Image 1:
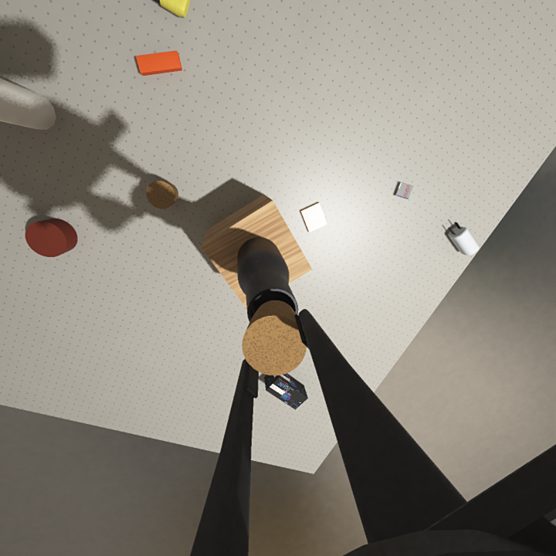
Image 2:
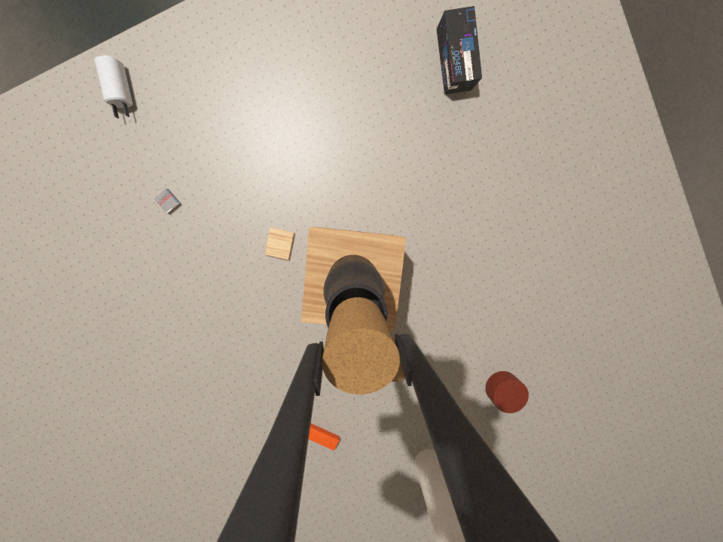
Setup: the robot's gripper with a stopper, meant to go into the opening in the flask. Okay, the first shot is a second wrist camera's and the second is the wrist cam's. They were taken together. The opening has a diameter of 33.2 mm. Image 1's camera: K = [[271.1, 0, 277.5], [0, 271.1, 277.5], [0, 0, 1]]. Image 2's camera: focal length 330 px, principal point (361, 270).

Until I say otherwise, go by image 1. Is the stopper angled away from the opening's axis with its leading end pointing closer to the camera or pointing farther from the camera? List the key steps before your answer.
Leading end at (275, 320)
30 mm back along its center line: (274, 338)
If it were straight, that would be at (282, 345)
The difference has a component of 8.2 px closer to the camera
At about 1.45 px/mm, that's 8.2 / 1.45 = 5.7 mm
Its back end leans asin(5.7 / 30) = 11° that way, so its leading end points farther from the camera
Final answer: Farther
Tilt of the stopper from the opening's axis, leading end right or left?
Right
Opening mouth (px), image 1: (273, 311)
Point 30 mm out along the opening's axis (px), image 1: (279, 334)
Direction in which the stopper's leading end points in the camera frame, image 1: [0.00, -0.20, 0.98]
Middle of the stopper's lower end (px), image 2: (357, 320)
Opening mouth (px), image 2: (356, 315)
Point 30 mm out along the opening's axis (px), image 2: (357, 330)
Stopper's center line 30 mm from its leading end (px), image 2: (360, 350)
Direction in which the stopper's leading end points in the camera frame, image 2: [-0.06, -0.34, 0.94]
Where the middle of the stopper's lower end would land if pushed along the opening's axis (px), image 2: (356, 315)
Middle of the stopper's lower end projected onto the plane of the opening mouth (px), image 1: (273, 312)
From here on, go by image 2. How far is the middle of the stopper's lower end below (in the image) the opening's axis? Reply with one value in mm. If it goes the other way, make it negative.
0.0
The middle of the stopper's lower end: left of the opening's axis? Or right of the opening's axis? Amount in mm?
Right, 0.1 mm
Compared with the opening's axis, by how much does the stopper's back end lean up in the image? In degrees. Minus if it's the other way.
-12
